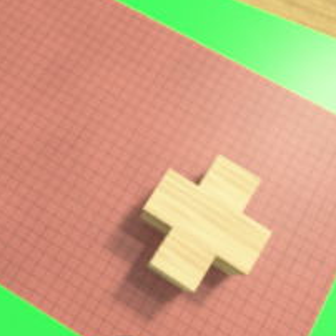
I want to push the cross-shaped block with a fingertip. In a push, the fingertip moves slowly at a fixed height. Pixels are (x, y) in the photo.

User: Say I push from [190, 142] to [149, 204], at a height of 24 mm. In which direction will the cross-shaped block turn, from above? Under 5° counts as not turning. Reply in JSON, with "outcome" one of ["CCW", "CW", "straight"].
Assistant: {"outcome": "CCW"}
